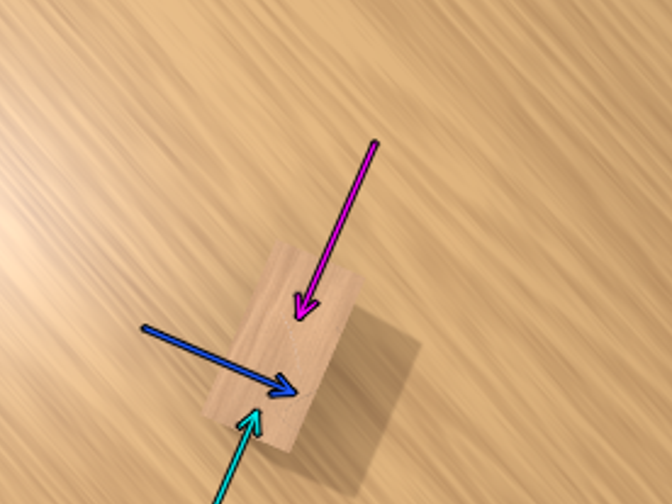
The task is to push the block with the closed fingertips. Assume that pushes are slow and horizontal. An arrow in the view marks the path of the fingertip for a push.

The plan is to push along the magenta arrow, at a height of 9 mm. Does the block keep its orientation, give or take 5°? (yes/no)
yes

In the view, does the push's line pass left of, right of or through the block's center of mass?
Through it

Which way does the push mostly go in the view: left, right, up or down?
down

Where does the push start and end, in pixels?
From [374, 143] to [299, 316]
